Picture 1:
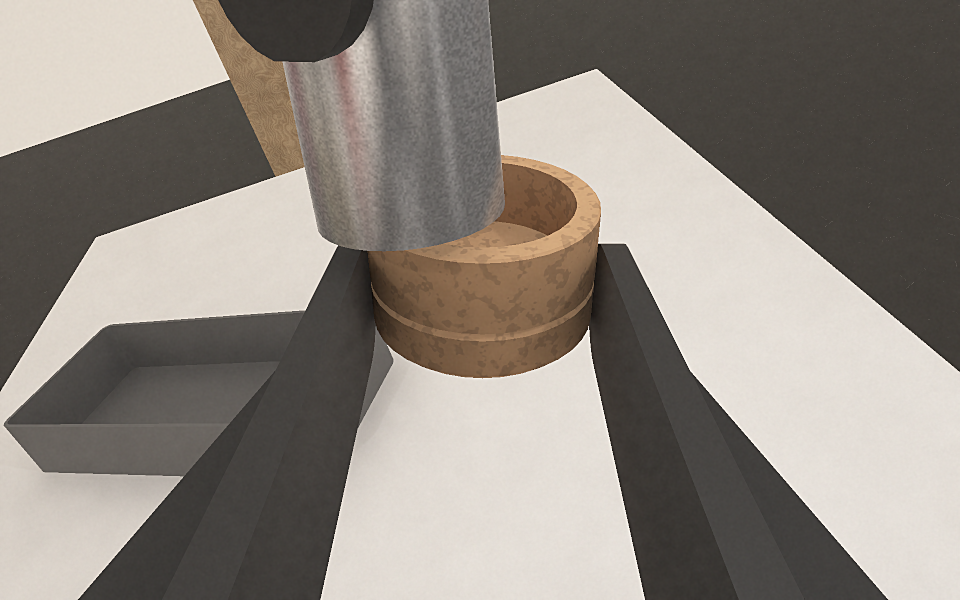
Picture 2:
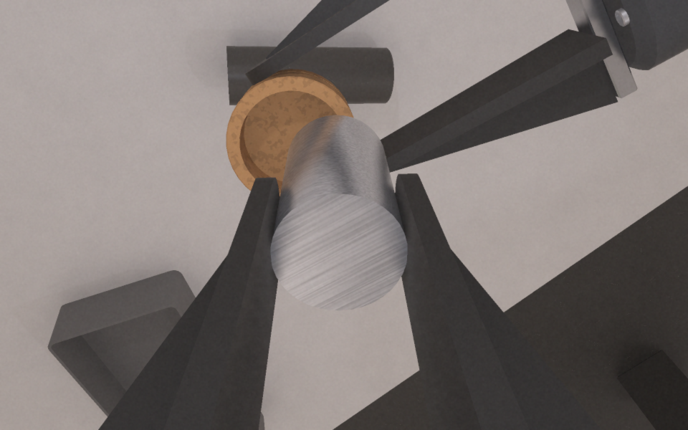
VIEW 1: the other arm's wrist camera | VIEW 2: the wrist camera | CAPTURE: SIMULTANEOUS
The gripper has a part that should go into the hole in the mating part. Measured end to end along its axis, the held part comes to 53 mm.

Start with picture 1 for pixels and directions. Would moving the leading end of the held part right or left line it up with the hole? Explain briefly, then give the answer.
Tip at [411, 211], hole at [482, 200]
Gap along the axis ≈ 2.2 mm
Pushed straight in, it lands at [412, 223]
Its miss has a component of 70.9 px left
Scale that way ≈ 5.95 px/mm
Offset = 70.9 / 5.95 = 11.9 mm
Answer: Right
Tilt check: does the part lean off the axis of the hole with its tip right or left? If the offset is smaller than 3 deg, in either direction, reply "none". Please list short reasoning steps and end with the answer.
Tip at [411, 211]
30 mm back along its center line: [382, 16]
If it were straight, that would be at [400, 19]
The difference has a component of 18.5 px left
At about 7.1 px/mm, that's 18.5 / 7.1 = 2.6 mm
Its tail end leans asin(2.6 / 30) = 5° that way, so its tip points right
Answer: Right
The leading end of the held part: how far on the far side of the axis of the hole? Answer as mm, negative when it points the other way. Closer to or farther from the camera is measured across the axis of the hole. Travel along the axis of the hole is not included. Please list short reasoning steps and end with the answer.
Picture 1: tip at [411, 211], hole at [482, 200]
Picture 2: tip at [336, 162], hole at [292, 144]
Let g be the gap along the axis, d the offset away from picture 1's camera, and s the offset to the right in picture 1
s ≈ -11.9 mm
In picture 1 it looks -1.8 mm out along the axis: 0.9 g + 0.44 d + 0.02 s = -1.8
In picture 2 it looks 13.9 mm across the axis (right is positive): -0.74 d - 0.68 s = 13.9
Solving: g = 2.1 mm, d = -7.8 mm
Answer: -7.8
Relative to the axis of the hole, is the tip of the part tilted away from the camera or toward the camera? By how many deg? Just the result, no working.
Toward, 6 deg
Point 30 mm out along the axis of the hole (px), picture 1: [482, 20]
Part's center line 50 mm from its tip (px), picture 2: [339, 247]
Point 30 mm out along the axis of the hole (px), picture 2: [289, 171]
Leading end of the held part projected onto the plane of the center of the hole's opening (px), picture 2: [336, 160]
